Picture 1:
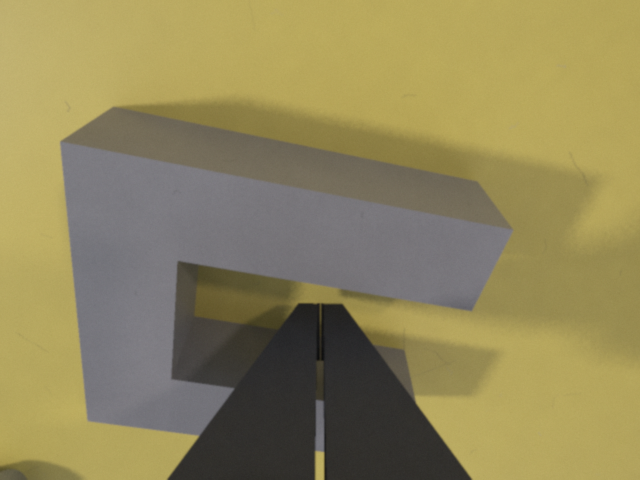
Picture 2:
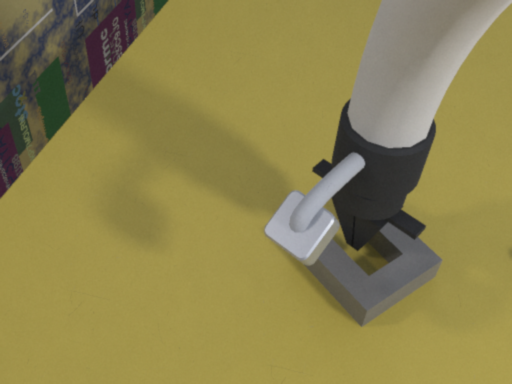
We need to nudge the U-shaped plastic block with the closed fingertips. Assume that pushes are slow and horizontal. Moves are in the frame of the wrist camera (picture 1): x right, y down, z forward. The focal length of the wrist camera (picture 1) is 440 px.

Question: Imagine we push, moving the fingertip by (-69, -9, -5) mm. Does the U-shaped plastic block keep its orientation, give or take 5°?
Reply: Yes.

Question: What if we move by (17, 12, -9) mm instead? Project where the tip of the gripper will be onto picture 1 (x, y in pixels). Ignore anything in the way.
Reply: (379, 355)
